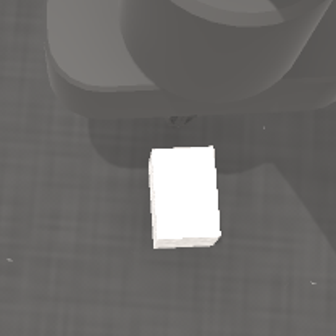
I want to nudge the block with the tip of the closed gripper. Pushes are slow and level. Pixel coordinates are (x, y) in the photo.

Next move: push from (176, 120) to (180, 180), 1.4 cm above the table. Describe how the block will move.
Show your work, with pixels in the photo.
In the photo, it goes mostly down.
The center of mass is at (182, 198).
The push's line passes through the center of mass.
Pushing down, through the center of mass, slides it with almost no turn.
Answer: It slides along with almost no turn.
